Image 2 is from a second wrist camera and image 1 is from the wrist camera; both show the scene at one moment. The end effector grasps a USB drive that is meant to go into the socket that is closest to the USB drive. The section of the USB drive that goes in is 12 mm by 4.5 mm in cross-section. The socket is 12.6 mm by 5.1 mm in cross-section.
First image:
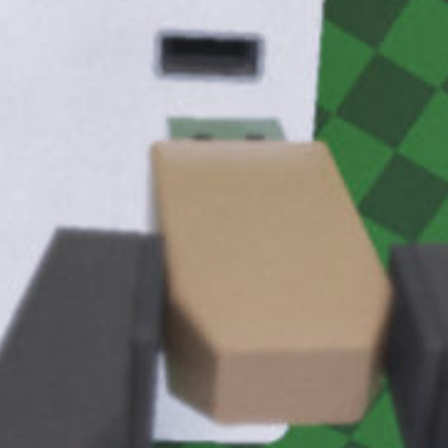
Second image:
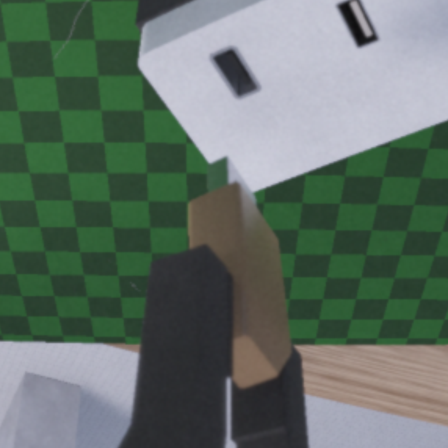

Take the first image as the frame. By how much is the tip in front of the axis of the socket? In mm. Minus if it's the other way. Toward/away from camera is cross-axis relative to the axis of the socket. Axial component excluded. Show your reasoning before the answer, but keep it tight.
The first image: tip at [220, 136], socket at [209, 56]
The second image: tip at [231, 181], socket at [235, 72]
Let g be the gap along the axis, d the offset away from the first image's camera, and s the offset to the right in the first image
s ≈ 0.2 mm
In the first image it looks 8.3 mm out along the axis: 0.28 g + 0.96 d = 8.3
In the second image it looks 20.7 mm out along the axis: 0.59 g - 0.47 d - 0.66 s = 20.7
Solving: g = 34.2 mm, d = -1.3 mm
=> 1.3

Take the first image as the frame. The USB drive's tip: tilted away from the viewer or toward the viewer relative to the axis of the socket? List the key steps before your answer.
If it were straight, the USB drive would be seen about 20° from end-on
It's seen about 25° from end-on
Its rear end leans 25 - 20 = 5° away from the viewer, so its tip points toward the viewer
=> toward

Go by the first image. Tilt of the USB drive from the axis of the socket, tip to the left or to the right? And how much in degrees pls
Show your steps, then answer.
Tip at [220, 136]
30 mm back along its center line: [262, 282]
If it were straight, that would be at [236, 259]
The difference has a component of 23.4 px to the right
At about 12.19 px/mm, that's 23.4 / 12.19 = 1.9 mm
Its rear end leans asin(1.9 / 30) = 4° that way, so its tip points to the left
=> left, 4°

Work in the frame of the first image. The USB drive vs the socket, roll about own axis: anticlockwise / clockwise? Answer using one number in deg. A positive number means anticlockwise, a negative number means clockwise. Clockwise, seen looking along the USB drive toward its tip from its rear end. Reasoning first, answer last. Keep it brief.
Across its tip, its midline runs from [162, 135] to [278, 136]
Matched to the socket, that would run from [162, 135] to [278, 136]
So it's rolled about 0°
=> 0
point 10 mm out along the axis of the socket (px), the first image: [212, 79]
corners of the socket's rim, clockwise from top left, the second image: [212, 56], [232, 47], [258, 88], [238, 96]
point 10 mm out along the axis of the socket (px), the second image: [236, 100]
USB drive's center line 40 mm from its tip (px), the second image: [242, 336]
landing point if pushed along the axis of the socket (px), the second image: [229, 75]
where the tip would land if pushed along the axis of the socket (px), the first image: [209, 45]

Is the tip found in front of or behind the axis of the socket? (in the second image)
behind

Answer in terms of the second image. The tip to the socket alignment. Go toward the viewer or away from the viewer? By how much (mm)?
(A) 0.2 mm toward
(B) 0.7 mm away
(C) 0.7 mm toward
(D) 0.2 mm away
C
